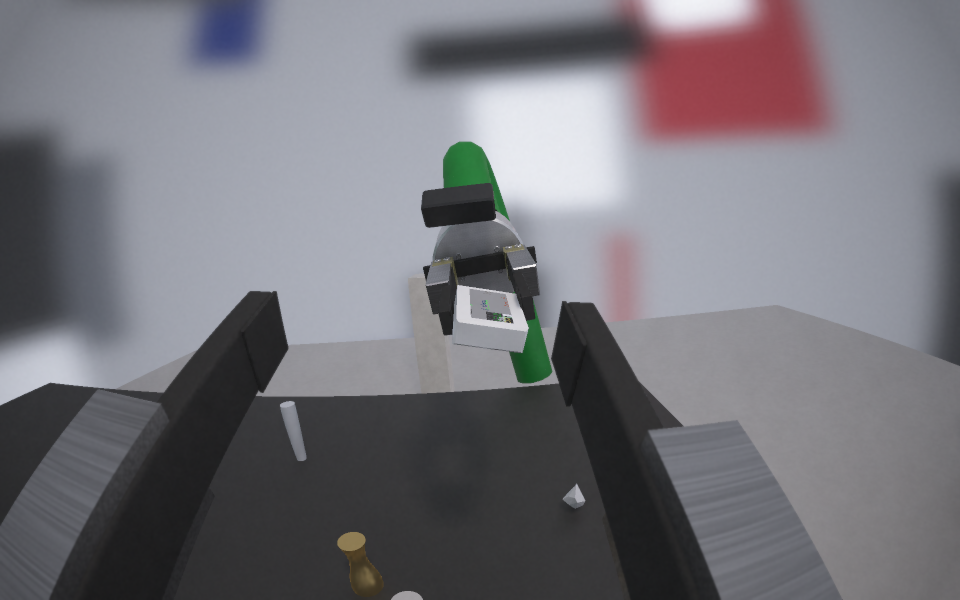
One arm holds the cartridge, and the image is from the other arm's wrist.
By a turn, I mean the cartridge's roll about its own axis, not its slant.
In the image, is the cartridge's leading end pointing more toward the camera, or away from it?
Toward

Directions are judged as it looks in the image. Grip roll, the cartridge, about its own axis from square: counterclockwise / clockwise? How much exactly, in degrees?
Clockwise, 20°

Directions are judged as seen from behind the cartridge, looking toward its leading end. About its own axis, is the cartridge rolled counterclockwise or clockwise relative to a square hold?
Counterclockwise
